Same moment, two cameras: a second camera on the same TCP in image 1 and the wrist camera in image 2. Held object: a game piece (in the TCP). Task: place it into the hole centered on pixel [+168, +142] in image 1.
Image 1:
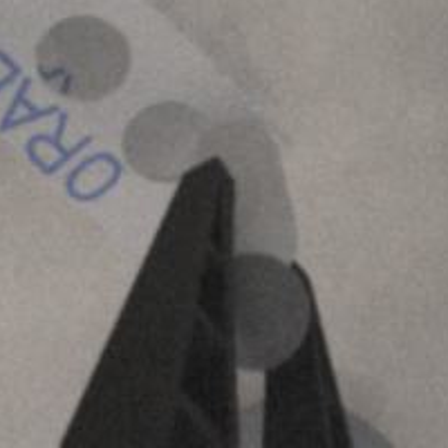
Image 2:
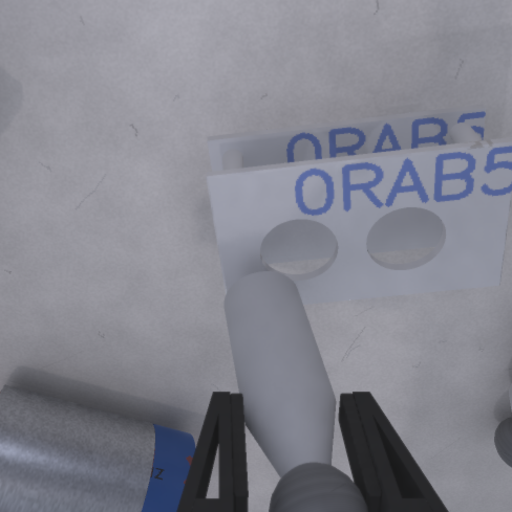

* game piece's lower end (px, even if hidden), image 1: [235, 162]
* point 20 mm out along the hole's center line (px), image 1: [173, 200]
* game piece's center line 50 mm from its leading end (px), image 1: [255, 320]
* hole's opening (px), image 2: [299, 250]
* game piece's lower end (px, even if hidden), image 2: [261, 299]
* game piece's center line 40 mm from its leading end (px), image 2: [306, 471]
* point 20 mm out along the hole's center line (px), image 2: [311, 316]
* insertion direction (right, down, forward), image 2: [0.00, -0.46, 0.89]
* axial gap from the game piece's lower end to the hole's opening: 5.4 mm
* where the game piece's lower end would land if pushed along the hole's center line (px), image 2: [259, 282]
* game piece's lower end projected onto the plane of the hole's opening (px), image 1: [232, 148]

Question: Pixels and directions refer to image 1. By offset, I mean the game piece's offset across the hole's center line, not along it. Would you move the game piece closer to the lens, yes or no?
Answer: Yes

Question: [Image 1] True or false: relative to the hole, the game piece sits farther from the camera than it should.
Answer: True

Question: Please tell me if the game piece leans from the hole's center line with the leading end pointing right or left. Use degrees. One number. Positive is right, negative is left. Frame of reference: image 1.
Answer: 3

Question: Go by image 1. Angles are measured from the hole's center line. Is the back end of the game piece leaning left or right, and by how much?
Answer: Left, 3°

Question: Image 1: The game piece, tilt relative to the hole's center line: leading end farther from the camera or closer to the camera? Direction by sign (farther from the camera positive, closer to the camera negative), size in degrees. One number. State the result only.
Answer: 6

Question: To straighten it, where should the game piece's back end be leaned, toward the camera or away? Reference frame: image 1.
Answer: It should be leaned away from the camera.

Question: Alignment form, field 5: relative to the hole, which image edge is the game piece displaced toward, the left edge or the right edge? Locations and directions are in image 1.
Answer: Right edge

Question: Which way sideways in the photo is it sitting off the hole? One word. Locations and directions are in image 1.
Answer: right

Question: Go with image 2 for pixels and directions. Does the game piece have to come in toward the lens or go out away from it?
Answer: in

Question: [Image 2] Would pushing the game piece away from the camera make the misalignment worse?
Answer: Yes

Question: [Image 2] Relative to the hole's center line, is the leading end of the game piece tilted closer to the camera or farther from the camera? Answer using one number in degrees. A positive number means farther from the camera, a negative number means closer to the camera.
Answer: -1
